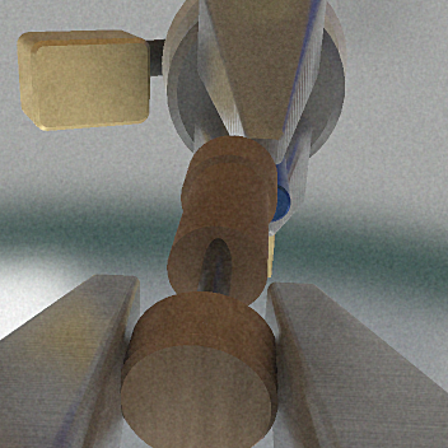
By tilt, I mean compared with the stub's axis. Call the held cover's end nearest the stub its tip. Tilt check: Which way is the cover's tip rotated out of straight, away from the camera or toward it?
The tip is rotated 2° toward the camera.
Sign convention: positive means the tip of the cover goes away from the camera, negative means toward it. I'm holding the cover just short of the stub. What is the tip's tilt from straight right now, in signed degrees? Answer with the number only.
-2
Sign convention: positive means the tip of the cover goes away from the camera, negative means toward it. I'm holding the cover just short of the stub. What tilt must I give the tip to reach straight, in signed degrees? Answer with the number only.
2
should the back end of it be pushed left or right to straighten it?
right
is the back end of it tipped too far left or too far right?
left
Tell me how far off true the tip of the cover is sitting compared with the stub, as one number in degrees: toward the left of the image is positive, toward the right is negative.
-2°
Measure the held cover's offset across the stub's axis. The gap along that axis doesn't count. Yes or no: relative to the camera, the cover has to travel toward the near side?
No
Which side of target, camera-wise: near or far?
Near.
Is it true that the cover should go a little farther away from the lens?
Yes
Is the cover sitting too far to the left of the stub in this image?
Yes
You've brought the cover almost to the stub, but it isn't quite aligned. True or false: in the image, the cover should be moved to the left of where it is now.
False
